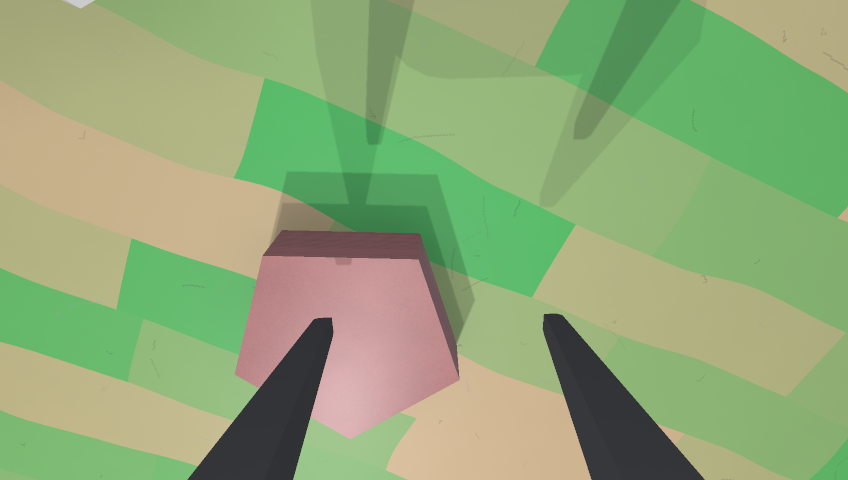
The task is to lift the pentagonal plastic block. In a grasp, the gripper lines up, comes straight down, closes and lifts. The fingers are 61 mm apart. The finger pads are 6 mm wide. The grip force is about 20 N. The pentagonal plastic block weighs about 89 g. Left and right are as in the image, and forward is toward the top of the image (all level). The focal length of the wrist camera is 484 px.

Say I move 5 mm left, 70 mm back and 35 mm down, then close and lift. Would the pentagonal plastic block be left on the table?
Yes

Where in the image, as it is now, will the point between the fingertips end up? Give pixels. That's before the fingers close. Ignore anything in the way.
(422, 420)

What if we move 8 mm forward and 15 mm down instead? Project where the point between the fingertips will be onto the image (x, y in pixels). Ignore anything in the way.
(435, 273)

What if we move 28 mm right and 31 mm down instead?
(517, 274)
